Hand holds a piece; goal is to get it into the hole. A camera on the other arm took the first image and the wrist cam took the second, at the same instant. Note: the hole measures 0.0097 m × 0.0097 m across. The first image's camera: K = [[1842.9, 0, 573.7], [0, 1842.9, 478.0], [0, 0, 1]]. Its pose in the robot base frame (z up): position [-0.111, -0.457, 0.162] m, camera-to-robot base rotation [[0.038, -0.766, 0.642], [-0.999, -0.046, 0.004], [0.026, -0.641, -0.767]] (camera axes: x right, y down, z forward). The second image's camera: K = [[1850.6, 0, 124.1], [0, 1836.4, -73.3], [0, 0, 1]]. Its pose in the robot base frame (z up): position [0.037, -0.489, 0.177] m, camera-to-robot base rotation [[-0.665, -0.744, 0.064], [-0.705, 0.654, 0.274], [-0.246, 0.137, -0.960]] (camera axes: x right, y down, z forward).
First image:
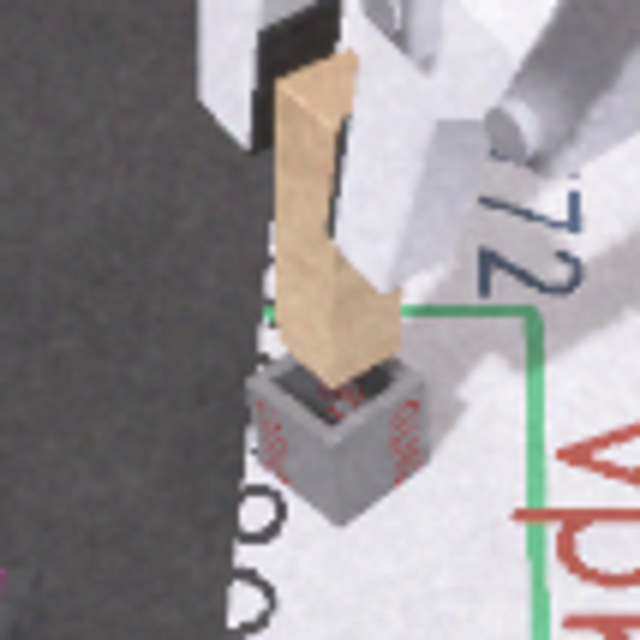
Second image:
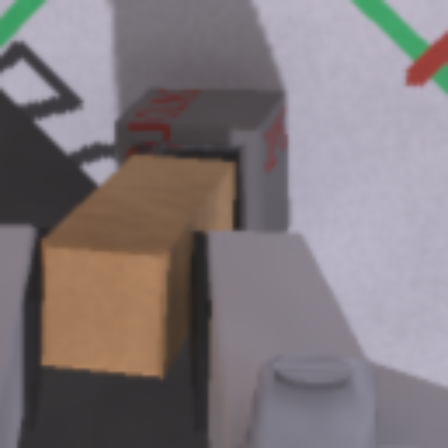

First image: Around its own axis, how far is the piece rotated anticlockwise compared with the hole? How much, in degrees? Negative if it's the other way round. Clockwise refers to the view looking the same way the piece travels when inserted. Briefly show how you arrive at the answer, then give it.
Across its leading end, its midline runs from (303, 366) to (371, 329)
Matched to the hole, that would run from (305, 367) to (370, 328)
So it's rolled about 3° clockwise
Answer: -3
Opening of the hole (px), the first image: (335, 376)
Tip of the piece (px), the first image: (338, 347)
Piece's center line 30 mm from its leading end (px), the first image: (343, 124)
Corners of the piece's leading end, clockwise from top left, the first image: (276, 341), (344, 305), (399, 353), (331, 391)
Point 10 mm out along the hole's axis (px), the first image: (328, 311)
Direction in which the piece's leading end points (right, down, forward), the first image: [-0.11, 0.65, 0.75]
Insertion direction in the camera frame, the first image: [-0.03, 0.64, 0.77]
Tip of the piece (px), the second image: (182, 207)
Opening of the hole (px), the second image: (188, 197)
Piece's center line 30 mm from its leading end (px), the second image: (114, 293)
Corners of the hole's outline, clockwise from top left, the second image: (135, 145), (238, 147), (241, 250), (139, 245)
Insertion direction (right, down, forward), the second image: [0.25, -0.14, 0.96]
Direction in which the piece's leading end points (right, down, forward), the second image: [0.20, -0.06, 0.98]
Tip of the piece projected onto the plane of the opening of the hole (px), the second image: (193, 193)
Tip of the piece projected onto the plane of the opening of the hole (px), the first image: (341, 377)
